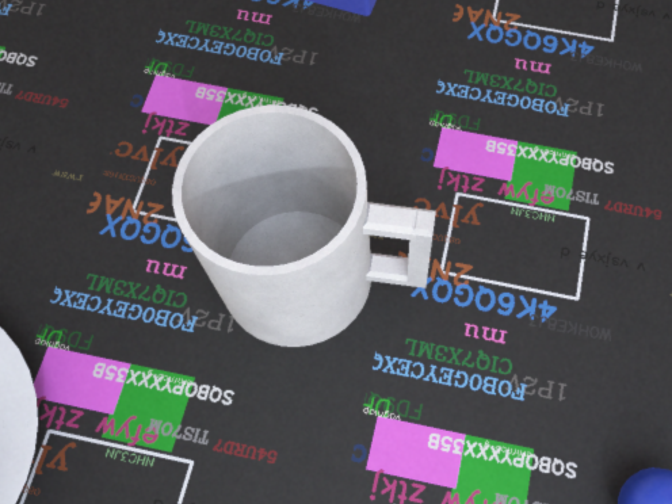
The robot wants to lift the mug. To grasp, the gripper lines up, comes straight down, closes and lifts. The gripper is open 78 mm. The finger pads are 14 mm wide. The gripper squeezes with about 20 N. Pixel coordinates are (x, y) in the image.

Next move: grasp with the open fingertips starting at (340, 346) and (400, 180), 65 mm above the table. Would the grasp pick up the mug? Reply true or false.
true
